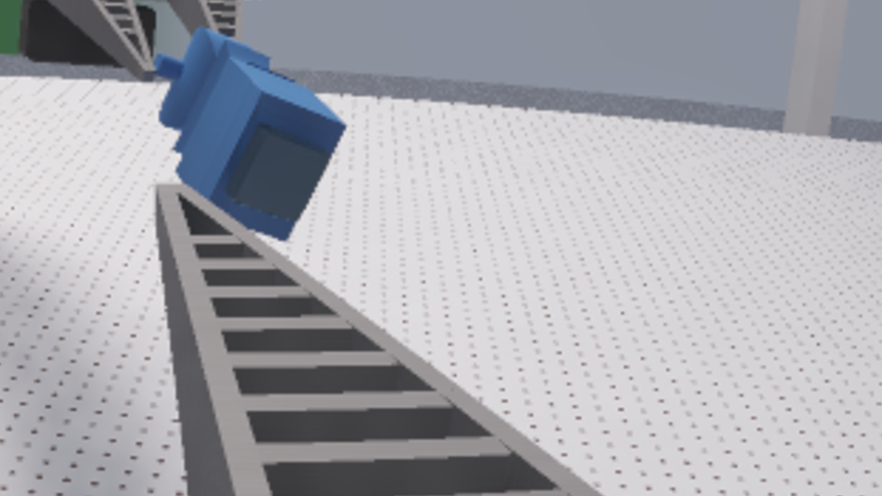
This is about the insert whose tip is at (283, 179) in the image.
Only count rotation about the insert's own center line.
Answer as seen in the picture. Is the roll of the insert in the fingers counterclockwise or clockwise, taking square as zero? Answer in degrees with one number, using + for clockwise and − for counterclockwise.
16.4
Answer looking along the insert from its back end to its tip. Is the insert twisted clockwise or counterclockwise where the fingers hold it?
Counterclockwise
